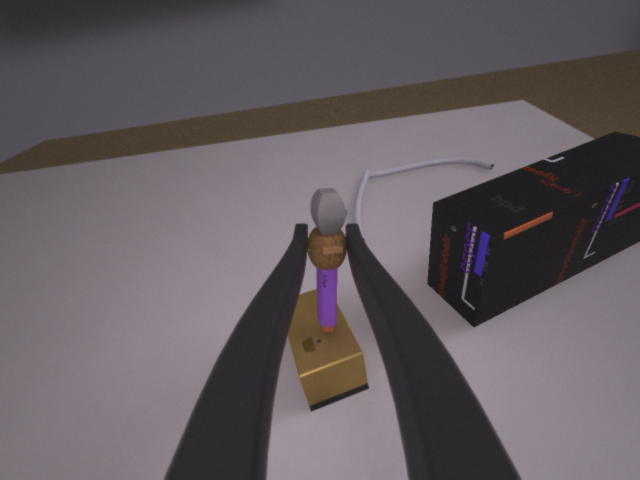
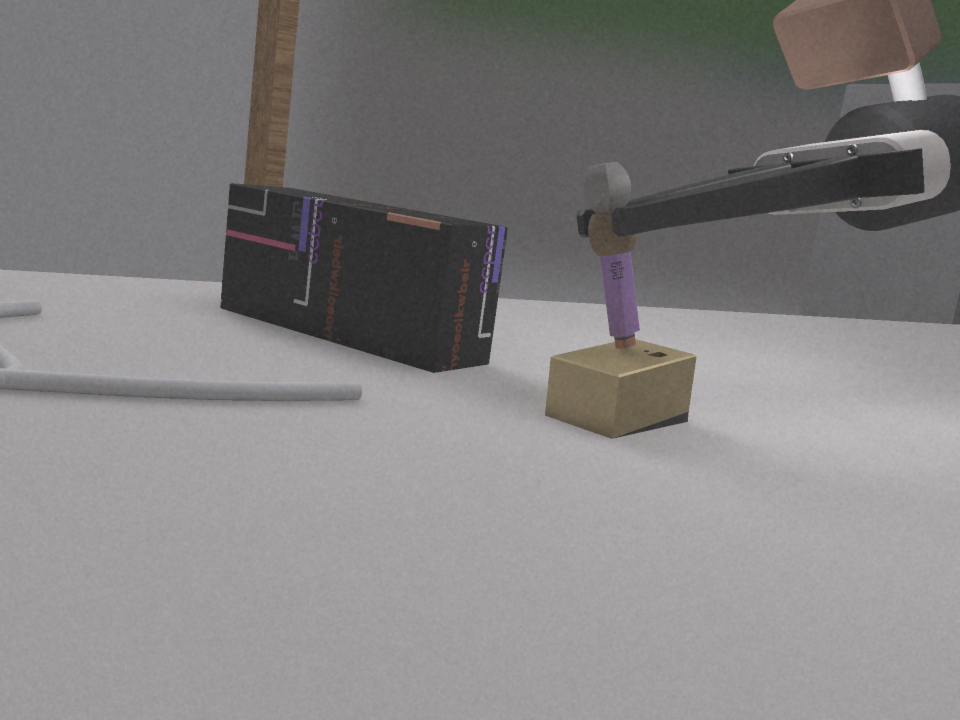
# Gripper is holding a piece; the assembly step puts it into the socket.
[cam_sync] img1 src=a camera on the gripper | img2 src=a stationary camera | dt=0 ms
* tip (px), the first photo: (326, 327)
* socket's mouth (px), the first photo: (308, 345)
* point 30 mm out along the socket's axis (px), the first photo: (295, 299)
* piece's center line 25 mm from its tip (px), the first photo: (326, 284)
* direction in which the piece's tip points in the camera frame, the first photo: [0.00, 0.92, 0.40]
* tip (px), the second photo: (626, 346)
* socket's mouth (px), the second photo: (658, 354)
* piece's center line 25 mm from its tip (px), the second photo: (618, 282)
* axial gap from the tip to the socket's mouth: 1.6 mm
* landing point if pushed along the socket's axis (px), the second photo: (626, 350)
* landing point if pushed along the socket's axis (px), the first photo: (326, 329)

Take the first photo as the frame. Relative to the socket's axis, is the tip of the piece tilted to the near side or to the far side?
near side

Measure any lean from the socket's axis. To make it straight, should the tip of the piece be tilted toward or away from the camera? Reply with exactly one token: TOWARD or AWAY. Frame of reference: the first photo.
AWAY

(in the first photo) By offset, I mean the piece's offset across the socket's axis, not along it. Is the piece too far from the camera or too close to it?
Too far from the camera, by 6.4 mm.

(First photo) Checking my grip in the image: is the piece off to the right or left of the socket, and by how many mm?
Right, 10.6 mm

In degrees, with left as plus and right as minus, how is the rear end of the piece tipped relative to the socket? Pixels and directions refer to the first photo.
-12°

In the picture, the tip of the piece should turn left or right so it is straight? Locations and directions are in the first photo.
right

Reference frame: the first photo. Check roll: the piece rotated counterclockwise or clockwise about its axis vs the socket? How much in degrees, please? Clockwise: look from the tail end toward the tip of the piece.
clockwise, 2°

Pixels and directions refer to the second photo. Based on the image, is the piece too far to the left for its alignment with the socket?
Yes

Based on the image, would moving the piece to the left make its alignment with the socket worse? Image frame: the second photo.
Yes
